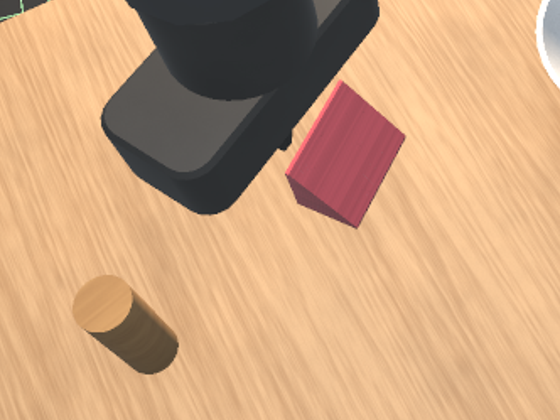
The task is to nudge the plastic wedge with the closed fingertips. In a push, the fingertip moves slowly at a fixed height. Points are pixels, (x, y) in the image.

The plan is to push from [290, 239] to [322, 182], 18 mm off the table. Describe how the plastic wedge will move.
It slides along with almost no turn.
